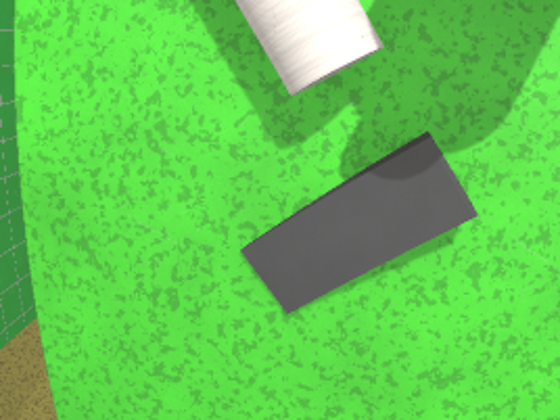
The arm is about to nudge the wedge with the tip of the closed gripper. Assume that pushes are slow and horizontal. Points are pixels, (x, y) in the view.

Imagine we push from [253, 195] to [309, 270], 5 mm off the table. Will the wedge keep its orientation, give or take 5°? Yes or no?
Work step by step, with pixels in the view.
In the view, it goes mostly down.
The center of mass is at [377, 214].
The push's line passes left of the center of mass.
Pushing down, left of the center of mass, turns it counterclockwise.
Answer: No
